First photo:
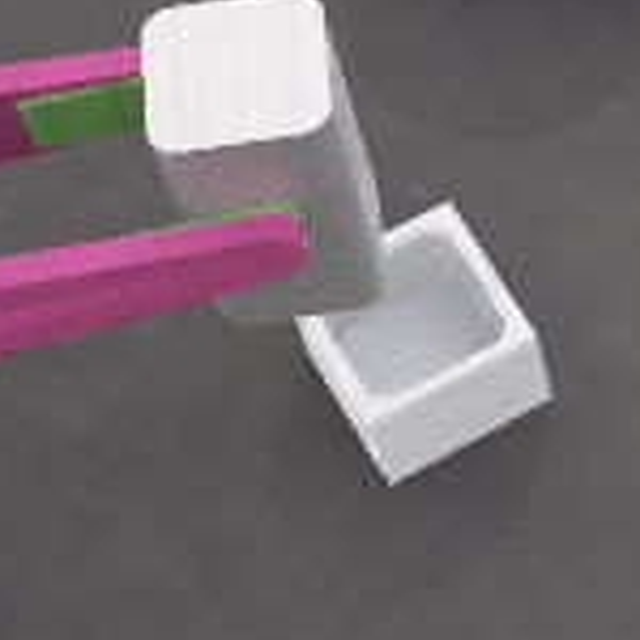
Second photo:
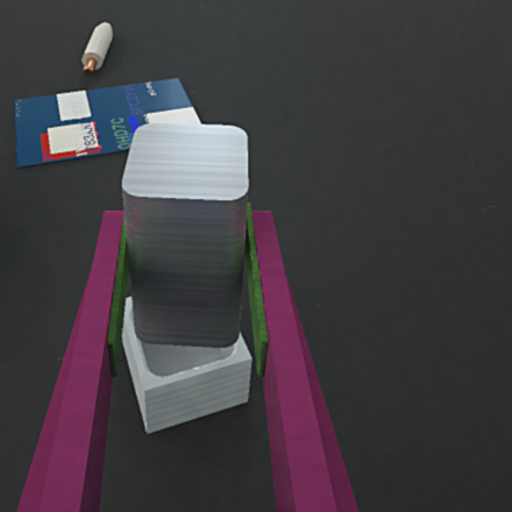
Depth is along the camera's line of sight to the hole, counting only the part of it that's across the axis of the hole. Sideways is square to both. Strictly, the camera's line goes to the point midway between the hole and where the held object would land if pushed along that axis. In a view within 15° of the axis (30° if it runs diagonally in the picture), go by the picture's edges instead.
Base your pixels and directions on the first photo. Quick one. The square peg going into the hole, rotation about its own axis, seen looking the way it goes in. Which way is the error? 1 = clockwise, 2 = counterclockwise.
1

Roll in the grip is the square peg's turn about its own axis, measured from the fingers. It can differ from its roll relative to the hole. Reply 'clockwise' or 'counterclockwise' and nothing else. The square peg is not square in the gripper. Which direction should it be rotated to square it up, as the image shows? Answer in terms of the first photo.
counterclockwise

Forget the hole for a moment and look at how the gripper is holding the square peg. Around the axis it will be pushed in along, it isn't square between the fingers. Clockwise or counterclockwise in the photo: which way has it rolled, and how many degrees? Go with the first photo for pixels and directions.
clockwise, 4 degrees

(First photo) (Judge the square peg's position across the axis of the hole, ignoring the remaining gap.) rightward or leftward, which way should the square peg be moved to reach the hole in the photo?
rightward
